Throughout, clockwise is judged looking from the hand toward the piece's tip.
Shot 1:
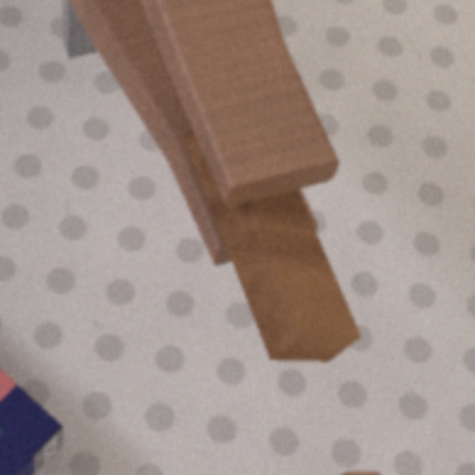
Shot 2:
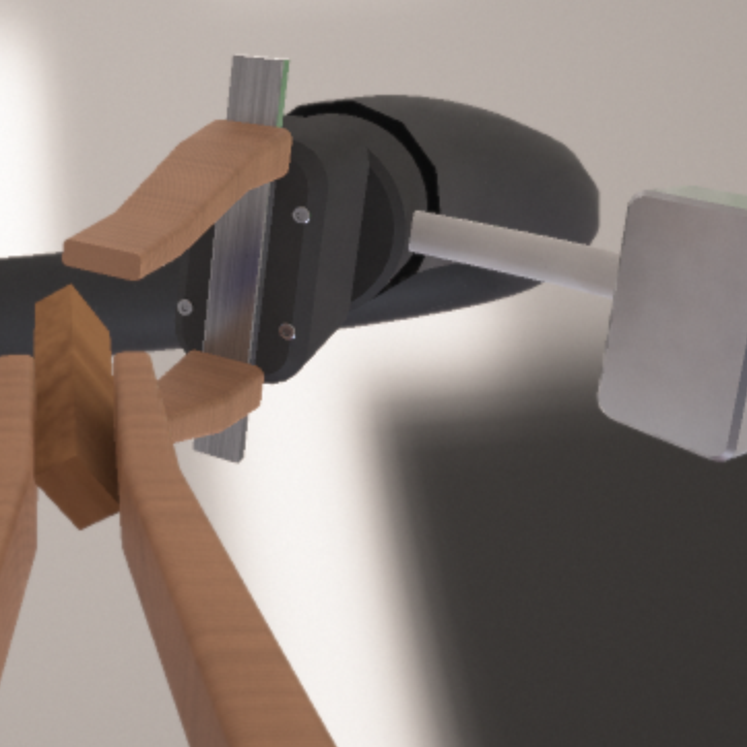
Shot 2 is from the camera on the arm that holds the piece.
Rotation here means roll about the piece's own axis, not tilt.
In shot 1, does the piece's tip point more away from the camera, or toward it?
toward
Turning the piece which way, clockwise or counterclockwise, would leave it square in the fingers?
clockwise
